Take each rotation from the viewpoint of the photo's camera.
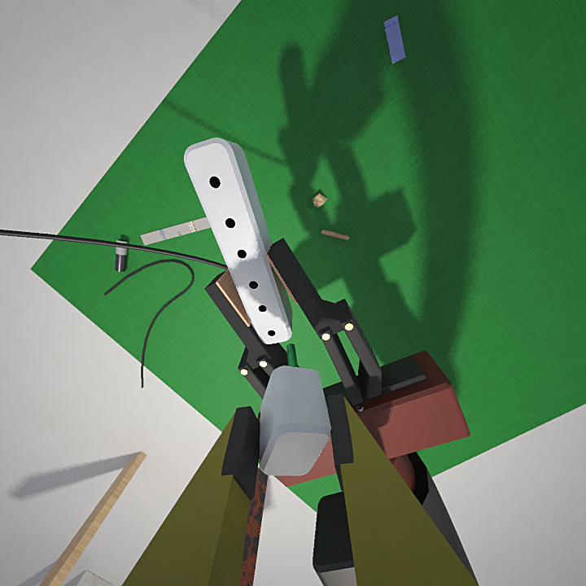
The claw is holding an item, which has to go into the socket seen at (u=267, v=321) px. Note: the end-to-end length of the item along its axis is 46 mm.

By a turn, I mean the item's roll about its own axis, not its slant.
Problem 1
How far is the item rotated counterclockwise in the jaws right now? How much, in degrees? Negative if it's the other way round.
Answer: -29
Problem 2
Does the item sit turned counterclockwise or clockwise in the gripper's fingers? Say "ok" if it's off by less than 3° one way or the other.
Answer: clockwise
